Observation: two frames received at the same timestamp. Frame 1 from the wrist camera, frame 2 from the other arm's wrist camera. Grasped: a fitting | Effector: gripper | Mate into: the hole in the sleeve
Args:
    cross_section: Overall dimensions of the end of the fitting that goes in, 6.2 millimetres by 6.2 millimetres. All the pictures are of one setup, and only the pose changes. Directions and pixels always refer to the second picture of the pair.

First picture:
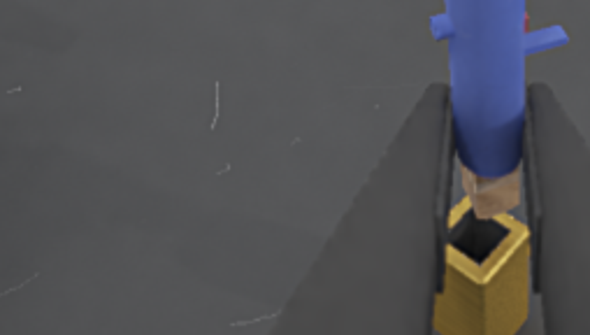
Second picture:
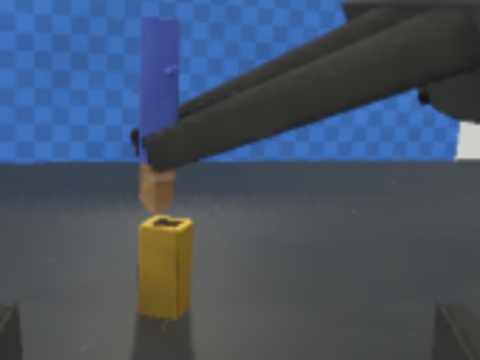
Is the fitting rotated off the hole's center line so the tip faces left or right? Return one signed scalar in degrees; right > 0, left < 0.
0

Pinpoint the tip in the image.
(156, 212)

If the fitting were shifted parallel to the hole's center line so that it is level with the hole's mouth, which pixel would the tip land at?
(155, 221)

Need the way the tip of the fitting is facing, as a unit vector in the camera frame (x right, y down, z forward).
[-0.05, 0.97, 0.26]

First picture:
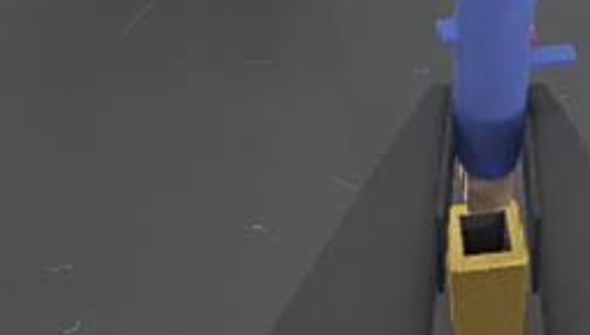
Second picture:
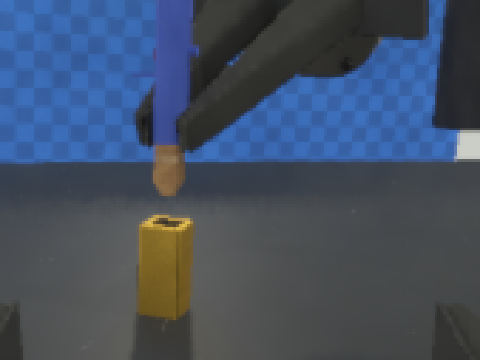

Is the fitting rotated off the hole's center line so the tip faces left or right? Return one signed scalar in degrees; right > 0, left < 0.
0

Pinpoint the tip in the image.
(168, 195)

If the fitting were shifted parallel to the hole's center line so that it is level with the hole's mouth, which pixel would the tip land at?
(167, 222)

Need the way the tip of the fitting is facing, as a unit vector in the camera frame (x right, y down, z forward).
[-0.05, 0.98, 0.20]

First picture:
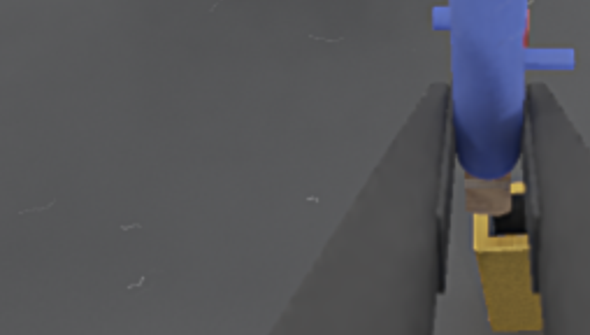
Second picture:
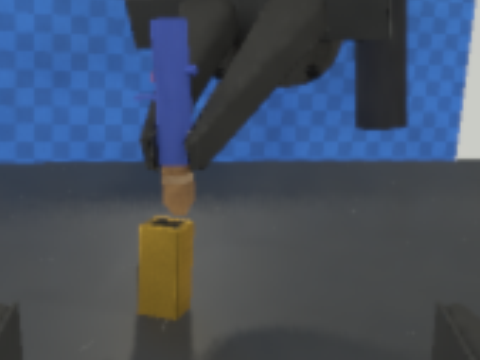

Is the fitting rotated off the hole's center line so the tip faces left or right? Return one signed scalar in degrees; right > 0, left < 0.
6

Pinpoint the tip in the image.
(180, 214)

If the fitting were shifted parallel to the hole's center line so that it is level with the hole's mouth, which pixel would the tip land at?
(179, 224)

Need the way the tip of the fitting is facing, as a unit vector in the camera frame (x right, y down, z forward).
[0.05, 0.97, 0.23]

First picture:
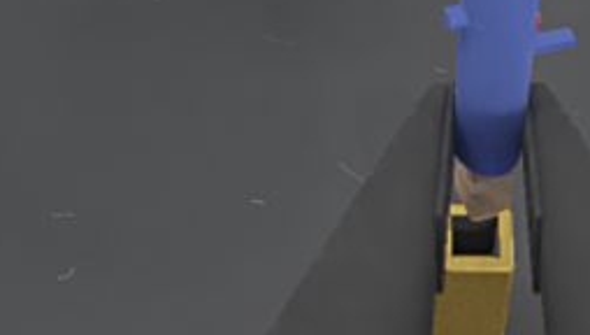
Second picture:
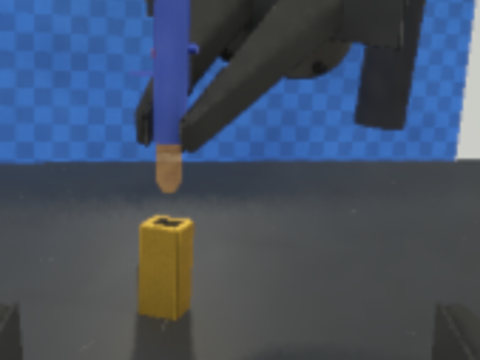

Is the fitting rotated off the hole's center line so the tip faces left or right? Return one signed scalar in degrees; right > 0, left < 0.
1

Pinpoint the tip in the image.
(168, 191)

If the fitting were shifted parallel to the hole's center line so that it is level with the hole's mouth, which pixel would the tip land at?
(167, 221)

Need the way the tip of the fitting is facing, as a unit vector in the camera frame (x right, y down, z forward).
[-0.04, 0.95, 0.30]

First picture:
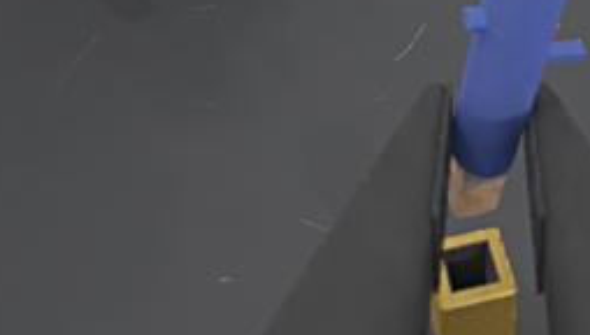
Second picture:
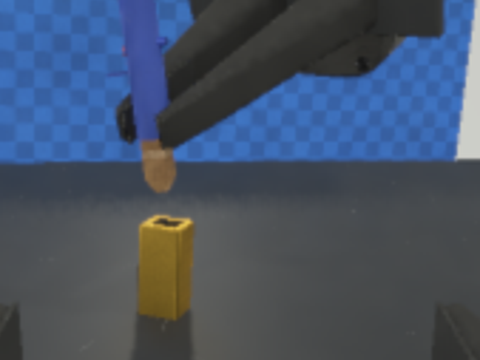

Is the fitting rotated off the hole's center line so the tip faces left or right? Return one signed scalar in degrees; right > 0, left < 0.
10

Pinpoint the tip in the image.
(162, 191)

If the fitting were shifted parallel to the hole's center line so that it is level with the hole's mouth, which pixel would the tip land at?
(161, 225)

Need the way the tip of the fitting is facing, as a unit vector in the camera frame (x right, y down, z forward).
[0.12, 0.98, 0.19]
